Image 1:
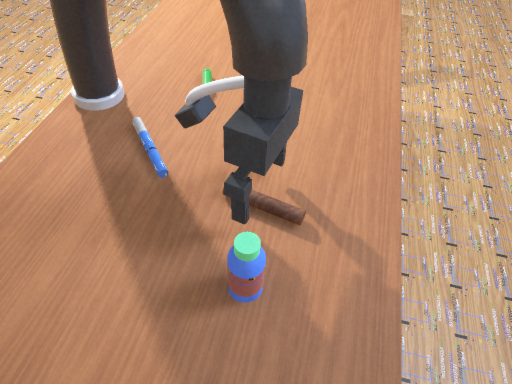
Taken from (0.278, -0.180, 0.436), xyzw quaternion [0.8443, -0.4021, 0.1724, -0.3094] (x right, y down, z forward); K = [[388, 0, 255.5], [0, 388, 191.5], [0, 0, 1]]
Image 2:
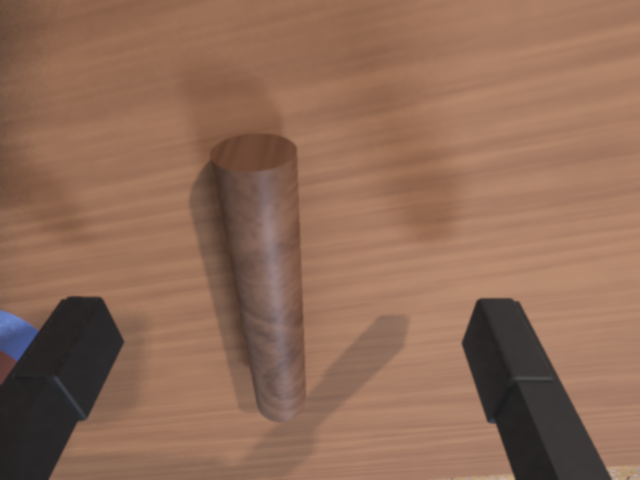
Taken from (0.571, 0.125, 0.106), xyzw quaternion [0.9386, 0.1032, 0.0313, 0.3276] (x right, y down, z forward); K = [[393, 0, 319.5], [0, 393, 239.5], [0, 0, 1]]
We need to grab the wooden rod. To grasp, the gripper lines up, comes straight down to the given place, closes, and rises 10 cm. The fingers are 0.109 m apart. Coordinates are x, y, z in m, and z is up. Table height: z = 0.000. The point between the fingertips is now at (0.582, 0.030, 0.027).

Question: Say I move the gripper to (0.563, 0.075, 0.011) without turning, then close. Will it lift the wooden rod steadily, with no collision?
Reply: Yes.
